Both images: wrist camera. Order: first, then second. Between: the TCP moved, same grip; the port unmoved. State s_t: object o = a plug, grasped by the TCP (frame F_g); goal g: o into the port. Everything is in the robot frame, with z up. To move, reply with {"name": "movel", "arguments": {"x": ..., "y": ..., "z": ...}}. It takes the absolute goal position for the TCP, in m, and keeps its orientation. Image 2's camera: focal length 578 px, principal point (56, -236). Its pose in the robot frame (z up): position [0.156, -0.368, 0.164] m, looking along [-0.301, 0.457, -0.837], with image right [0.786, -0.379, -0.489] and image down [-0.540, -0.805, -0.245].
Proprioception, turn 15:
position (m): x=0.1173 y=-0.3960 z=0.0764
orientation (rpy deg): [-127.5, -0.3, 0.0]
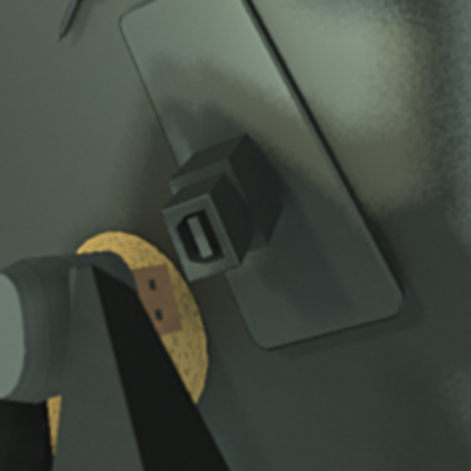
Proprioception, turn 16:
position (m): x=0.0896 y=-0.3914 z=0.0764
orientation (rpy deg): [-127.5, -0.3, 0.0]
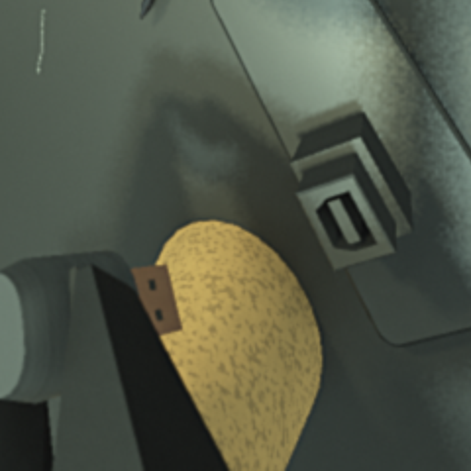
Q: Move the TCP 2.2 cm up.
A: {"name": "movel", "arguments": {"x": 0.0896, "y": -0.3914, "z": 0.0984}}
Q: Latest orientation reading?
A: [-127.5, -0.3, 0.0]
